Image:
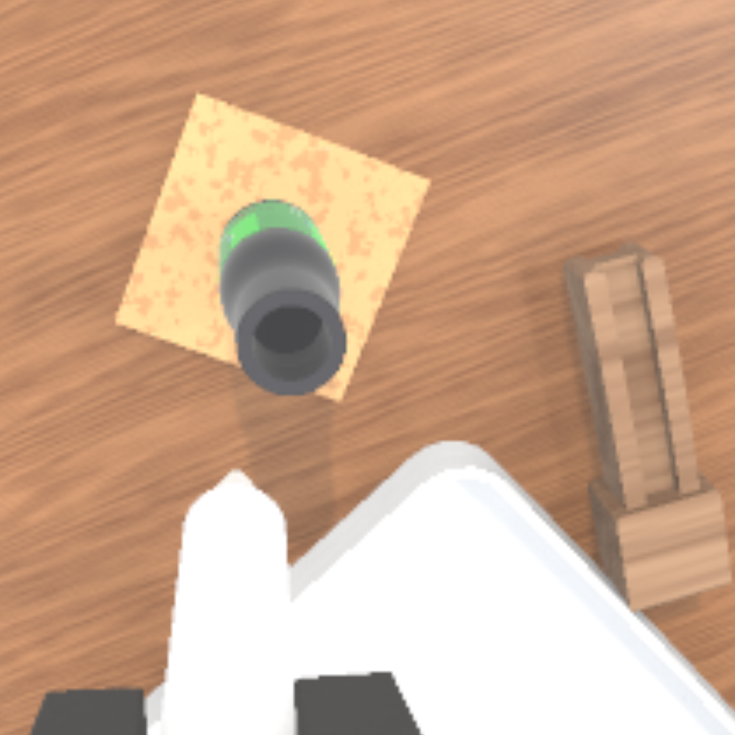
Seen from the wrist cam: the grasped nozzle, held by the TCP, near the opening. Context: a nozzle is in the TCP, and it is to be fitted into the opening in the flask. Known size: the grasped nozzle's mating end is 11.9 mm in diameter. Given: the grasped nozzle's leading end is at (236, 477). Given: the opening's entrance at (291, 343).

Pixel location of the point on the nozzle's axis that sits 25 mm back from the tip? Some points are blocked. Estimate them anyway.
(234, 551)

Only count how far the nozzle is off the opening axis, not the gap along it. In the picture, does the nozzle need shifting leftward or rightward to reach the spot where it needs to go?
It needs shifting rightward.

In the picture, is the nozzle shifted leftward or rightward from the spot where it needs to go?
It's shifted leftward.

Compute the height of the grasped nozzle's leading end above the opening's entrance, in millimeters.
38.6 mm

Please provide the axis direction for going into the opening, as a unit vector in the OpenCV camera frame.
[-0.01, -0.33, 0.94]

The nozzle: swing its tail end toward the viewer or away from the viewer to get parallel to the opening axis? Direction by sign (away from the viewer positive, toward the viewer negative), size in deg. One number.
-1

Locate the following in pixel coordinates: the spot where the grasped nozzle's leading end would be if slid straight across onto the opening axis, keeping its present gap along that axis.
(306, 412)

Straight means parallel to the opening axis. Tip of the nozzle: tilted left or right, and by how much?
Right by 2°

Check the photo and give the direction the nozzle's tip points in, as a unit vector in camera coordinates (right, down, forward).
[0.02, -0.35, 0.94]

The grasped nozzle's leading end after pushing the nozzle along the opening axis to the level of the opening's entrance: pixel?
(233, 398)

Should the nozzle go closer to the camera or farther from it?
Closer

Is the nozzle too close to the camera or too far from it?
Too far

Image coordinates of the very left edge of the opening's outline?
(252, 348)

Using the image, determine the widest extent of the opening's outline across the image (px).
78 px

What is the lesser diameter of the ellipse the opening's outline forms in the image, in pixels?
75 px
